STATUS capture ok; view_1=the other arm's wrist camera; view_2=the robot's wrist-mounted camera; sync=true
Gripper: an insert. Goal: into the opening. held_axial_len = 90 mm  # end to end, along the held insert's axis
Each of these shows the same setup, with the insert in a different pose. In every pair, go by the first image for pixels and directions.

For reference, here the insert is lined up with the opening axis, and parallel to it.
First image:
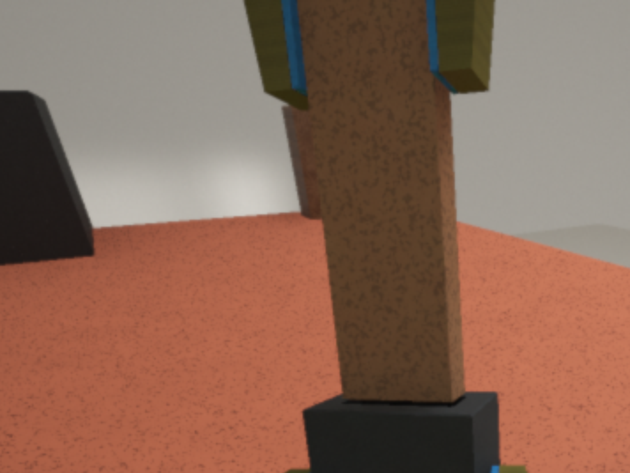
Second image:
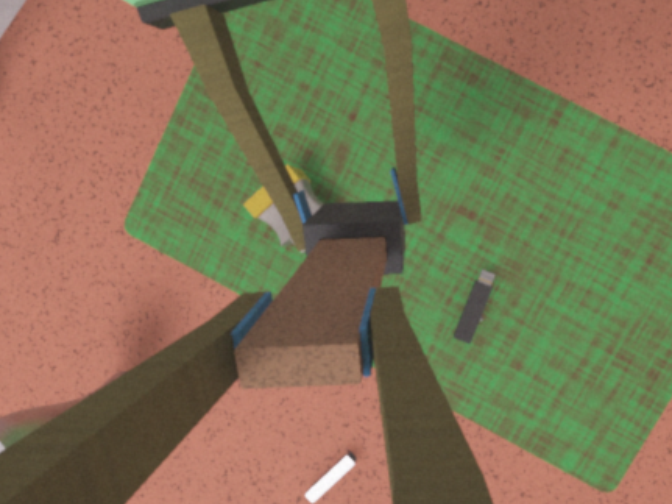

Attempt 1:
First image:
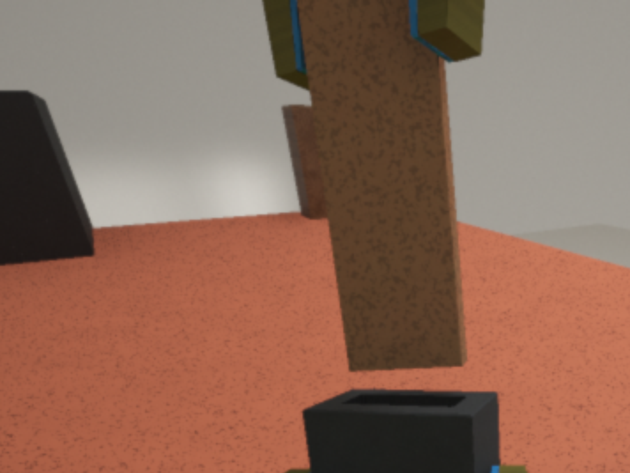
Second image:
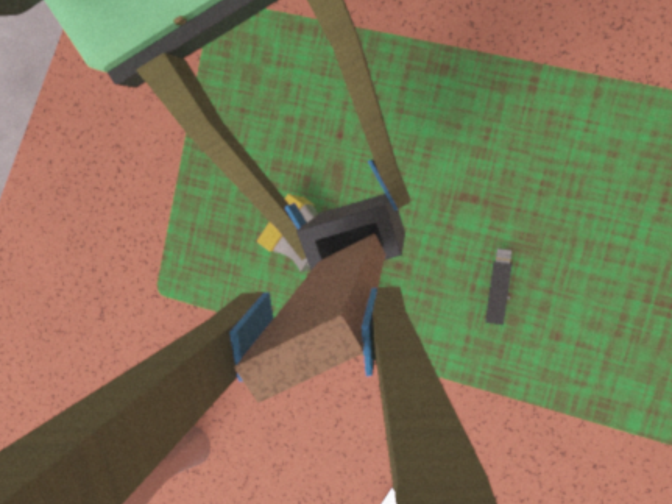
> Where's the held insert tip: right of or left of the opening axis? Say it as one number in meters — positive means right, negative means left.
+0.0018
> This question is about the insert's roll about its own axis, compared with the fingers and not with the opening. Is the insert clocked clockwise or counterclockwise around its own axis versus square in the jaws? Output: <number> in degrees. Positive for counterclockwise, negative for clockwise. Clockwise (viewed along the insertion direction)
+24
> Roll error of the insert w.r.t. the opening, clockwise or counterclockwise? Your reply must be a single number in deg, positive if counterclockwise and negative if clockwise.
+10
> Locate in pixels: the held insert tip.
(410, 365)
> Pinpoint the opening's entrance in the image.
(405, 399)

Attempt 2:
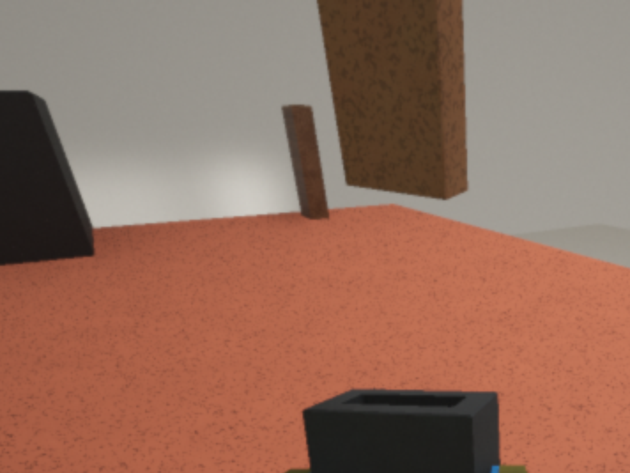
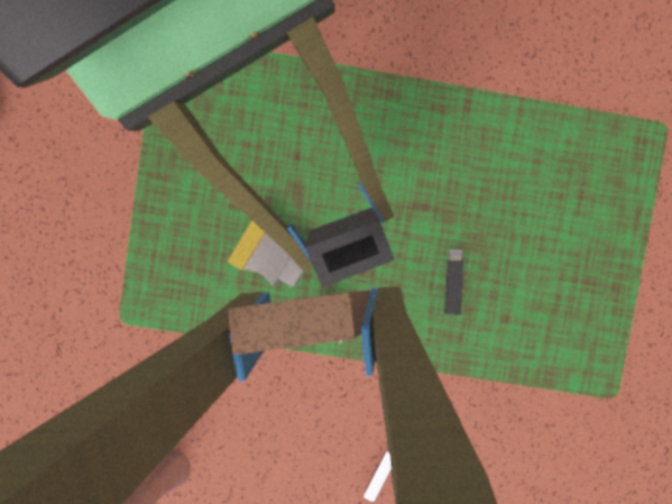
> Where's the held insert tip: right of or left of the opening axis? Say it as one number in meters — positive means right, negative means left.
+0.0040
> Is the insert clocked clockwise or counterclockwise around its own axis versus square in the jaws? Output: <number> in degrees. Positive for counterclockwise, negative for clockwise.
+5
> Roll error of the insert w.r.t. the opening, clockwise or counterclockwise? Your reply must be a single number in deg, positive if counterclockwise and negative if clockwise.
-13
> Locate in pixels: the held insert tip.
(406, 187)
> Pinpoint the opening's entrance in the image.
(405, 399)

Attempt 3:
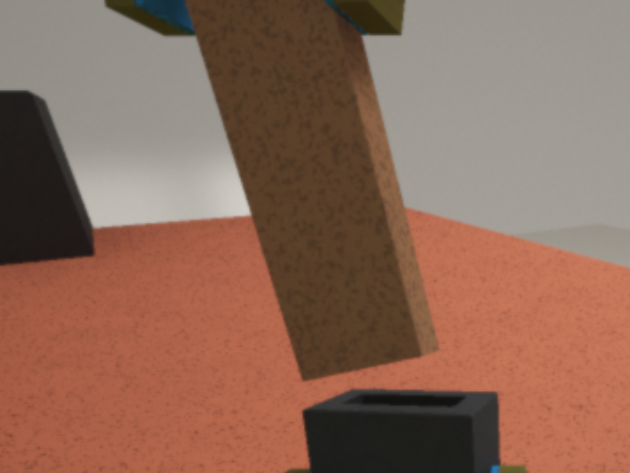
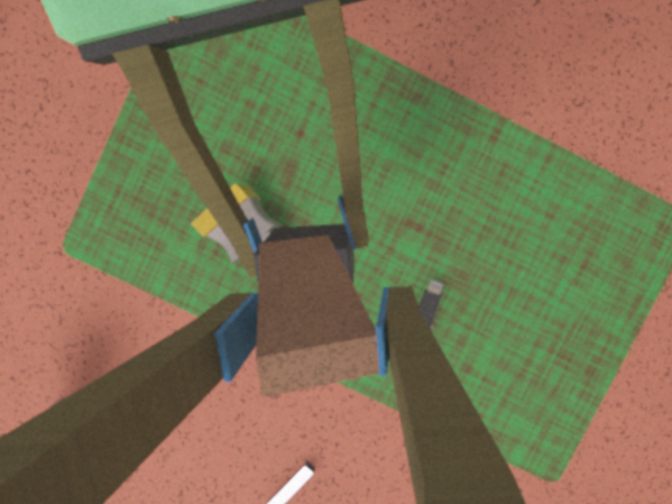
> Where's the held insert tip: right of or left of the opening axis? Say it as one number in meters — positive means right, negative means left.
-0.0064
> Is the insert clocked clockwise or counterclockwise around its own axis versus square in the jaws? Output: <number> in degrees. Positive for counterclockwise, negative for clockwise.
0
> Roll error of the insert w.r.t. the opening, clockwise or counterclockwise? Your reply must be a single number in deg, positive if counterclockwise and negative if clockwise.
0
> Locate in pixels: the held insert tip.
(371, 365)
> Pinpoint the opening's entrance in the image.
(405, 399)
